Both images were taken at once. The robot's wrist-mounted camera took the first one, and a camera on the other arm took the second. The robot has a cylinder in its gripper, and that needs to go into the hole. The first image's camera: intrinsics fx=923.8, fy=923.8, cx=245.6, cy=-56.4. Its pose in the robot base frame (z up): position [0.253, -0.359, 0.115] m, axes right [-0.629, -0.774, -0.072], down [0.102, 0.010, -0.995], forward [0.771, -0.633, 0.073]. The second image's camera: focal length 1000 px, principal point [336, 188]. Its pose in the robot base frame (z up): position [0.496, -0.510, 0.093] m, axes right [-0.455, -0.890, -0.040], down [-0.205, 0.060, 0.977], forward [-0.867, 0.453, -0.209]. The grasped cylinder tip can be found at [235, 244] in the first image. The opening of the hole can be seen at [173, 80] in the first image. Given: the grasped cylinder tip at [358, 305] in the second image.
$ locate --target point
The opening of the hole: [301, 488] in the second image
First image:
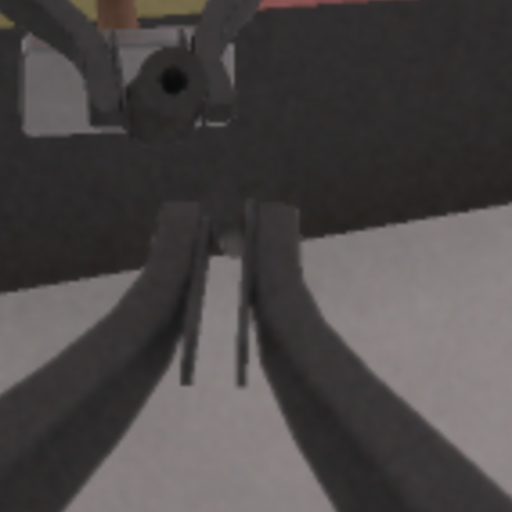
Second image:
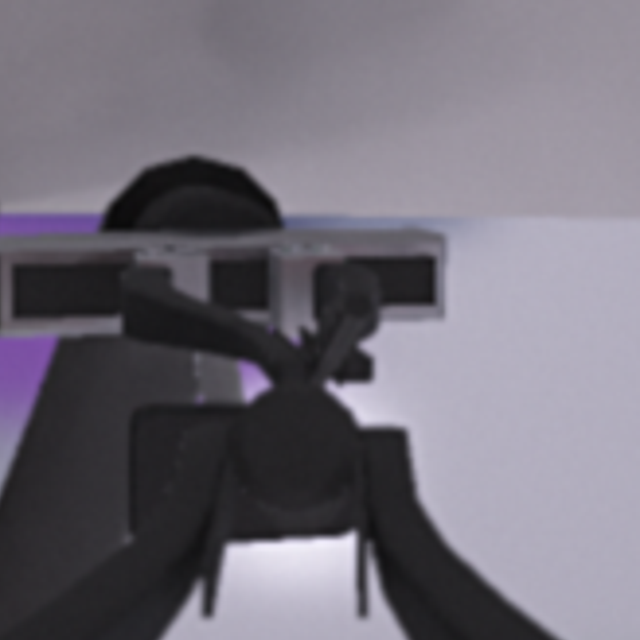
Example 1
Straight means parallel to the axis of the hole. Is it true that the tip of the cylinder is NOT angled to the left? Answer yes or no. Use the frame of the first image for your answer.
yes
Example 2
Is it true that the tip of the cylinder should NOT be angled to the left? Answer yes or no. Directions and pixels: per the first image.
no
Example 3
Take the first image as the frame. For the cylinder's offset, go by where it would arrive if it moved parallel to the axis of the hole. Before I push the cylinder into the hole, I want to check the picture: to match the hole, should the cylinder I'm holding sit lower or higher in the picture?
higher
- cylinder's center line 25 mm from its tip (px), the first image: [229, 227]
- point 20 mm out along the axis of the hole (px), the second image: [305, 518]
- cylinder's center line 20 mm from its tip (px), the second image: [330, 354]
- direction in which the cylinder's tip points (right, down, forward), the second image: [0.21, -0.50, -0.84]
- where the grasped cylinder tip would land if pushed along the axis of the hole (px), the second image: [358, 302]
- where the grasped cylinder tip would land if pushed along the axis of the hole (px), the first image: [233, 245]
